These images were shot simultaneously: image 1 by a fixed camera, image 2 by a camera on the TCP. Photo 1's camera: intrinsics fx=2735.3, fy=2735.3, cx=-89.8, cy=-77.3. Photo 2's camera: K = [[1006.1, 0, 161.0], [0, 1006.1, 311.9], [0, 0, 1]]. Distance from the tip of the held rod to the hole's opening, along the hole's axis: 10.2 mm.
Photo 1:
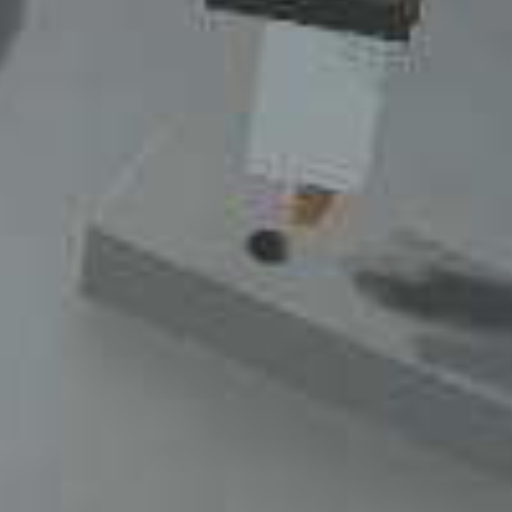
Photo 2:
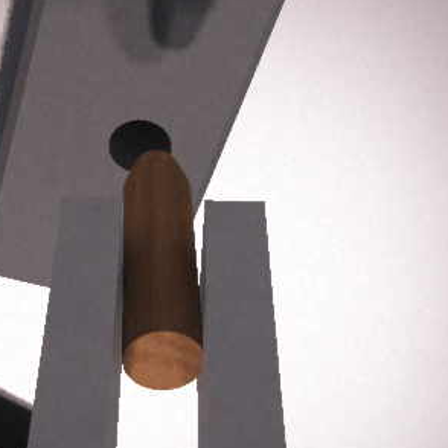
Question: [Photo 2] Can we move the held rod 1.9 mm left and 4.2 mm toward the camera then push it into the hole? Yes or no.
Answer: No. That move goes the wrong way. Tilt the held rod's back end 2° left, pivoting on its tip. Shift the held rod 1.9 mm left and 4.2 mm away from the camera. Then slide it straight in.
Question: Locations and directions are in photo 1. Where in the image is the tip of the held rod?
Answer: (303, 214)
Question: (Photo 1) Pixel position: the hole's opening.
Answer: (270, 247)
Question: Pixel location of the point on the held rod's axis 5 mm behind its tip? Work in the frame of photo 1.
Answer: (308, 191)
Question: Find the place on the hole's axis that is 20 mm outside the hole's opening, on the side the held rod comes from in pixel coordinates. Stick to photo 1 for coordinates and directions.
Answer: (286, 151)
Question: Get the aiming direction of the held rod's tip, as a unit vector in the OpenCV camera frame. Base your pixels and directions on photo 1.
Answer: [-0.05, 0.75, 0.66]
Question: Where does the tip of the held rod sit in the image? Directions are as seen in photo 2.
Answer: (156, 168)
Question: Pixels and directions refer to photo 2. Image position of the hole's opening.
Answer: (140, 147)
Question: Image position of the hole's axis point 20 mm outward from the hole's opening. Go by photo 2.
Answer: (133, 256)
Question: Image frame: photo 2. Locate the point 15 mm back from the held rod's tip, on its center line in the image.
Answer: (159, 256)
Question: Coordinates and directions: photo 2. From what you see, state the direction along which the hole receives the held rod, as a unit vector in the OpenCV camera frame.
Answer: [0.02, -0.69, 0.73]
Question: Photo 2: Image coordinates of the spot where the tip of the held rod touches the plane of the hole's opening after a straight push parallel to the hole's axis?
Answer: (158, 117)
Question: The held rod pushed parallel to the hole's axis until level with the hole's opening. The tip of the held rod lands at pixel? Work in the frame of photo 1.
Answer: (295, 261)
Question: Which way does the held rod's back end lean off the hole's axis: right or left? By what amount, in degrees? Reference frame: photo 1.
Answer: 1° right
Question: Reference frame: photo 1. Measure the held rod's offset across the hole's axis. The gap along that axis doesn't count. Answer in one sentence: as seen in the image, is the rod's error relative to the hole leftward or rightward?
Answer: Its error is rightward.
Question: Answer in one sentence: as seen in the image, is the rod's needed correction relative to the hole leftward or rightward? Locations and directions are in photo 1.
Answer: Its needed correction is leftward.
